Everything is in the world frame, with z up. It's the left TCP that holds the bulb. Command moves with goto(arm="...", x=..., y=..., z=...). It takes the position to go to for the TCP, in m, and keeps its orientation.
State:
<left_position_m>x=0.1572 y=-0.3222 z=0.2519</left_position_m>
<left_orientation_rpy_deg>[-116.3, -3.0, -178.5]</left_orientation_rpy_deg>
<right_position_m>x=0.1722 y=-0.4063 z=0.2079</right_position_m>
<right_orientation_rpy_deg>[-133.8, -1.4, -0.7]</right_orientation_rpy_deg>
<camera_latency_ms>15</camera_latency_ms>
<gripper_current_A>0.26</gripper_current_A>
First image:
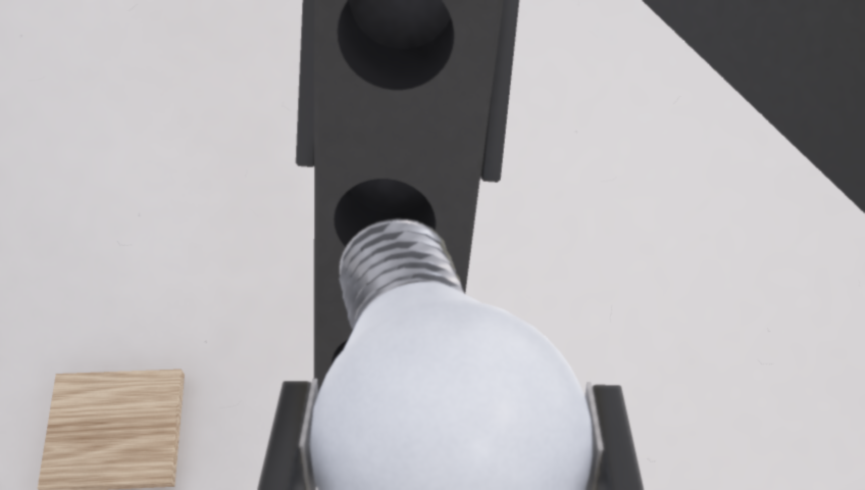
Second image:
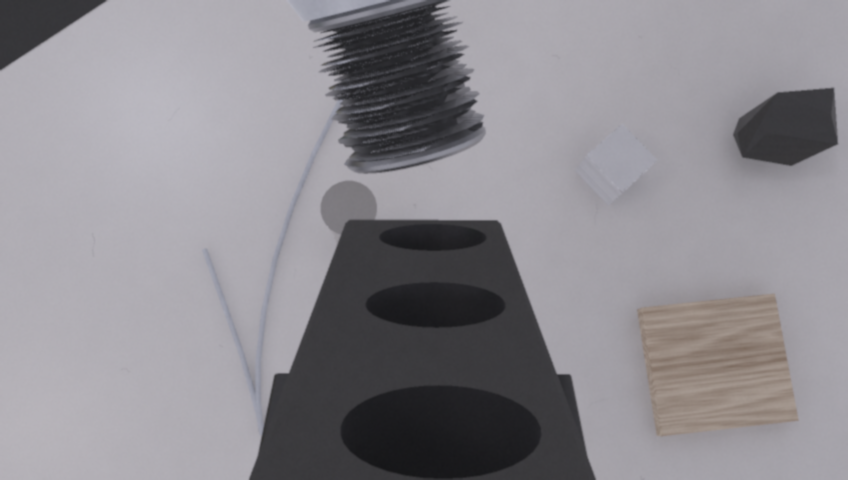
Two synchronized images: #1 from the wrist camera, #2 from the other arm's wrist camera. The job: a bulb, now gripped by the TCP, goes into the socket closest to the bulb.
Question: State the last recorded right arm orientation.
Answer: [-133.8, -1.4, -0.7]
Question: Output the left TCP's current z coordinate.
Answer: 0.2519 m
